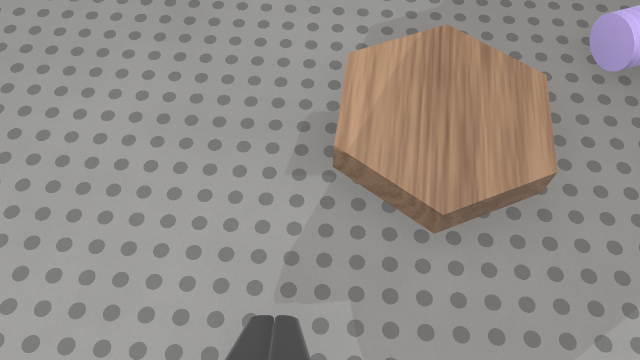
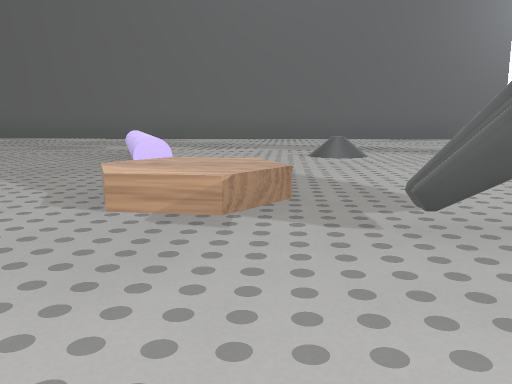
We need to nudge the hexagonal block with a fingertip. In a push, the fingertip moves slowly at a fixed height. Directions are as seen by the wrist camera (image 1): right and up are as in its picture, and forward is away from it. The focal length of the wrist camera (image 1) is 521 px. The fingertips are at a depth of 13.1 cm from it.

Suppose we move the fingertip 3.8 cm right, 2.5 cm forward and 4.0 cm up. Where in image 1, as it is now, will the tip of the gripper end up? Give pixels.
[407, 166]

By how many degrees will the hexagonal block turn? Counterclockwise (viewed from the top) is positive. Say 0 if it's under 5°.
0

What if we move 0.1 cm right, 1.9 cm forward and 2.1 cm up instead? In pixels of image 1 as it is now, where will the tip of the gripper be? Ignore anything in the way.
[282, 232]

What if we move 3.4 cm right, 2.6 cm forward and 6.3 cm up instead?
[393, 90]

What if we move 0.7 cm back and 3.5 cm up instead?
[272, 187]
